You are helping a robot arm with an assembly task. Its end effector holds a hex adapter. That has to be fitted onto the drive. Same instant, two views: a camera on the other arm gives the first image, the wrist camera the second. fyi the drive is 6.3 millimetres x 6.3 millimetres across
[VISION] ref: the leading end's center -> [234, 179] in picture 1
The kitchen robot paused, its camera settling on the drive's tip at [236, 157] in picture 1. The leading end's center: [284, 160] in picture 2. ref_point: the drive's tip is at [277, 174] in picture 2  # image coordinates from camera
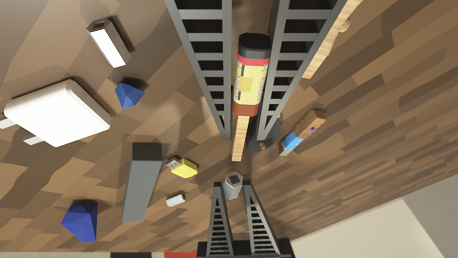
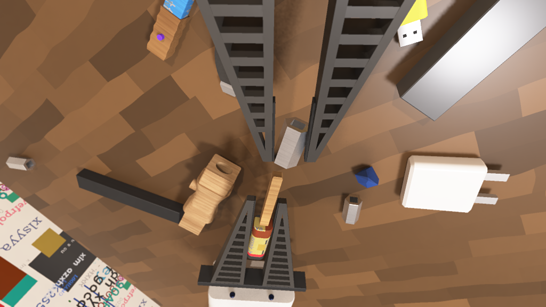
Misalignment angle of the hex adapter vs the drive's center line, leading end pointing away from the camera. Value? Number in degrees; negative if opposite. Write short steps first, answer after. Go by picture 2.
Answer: If it were straight, the hex adapter would be seen about 50° from end-on
It's seen about 54° from end-on
Its rear end leans 54 - 50 = 4° further from the camera, so its leading end points nearer to the camera
Answer: -4
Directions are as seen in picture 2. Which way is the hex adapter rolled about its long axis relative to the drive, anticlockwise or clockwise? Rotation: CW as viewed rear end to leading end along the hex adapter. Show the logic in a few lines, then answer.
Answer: Across its leading end, its midline runs from [273, 155] to [295, 166]
Matched to the drive, that would run from [272, 157] to [296, 163]
So it's rolled about 24° clockwise
Answer: clockwise
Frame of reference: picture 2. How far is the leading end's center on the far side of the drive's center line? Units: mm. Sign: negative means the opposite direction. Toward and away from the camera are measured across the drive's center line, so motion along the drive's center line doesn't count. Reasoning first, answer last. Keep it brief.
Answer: Picture 2: leading end at [284, 160], drive at [277, 174]
Picture 1: leading end at [234, 179], drive at [236, 157]
Let g be the gap along the axis, d the offset away from picture 2's camera, and s the offset to the right in picture 2
s ≈ 1.2 mm
In picture 2 it looks 8.1 mm out along the axis: 0.73 g + 0.68 d = 8.1
In picture 1 it looks 15.8 mm out along the axis: 0.56 g - 0.77 d + 0.3 s = 15.8
Solving: g = 17.7 mm, d = -7.1 mm
Answer: -7.1
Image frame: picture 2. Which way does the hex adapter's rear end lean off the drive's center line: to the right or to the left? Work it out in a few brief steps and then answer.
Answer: Leading end at [284, 160]
20 mm back along its center line: [295, 130]
If it were straight, that would be at [293, 130]
The difference has a component of 2.6 px to the right
At about 2.01 px/mm, that's 2.6 / 2.01 = 1.3 mm
Its rear end leans asin(1.3 / 20) = 4° that way, so its leading end points to the left
Answer: right
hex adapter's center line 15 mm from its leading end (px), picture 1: [231, 187]
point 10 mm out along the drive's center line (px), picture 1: [234, 165]
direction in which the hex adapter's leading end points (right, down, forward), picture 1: [0.15, -0.60, -0.79]
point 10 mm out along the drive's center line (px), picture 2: [281, 162]
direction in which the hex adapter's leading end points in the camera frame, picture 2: [-0.27, 0.76, 0.59]
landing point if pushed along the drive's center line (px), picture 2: [277, 182]
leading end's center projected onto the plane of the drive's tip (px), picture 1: [236, 166]
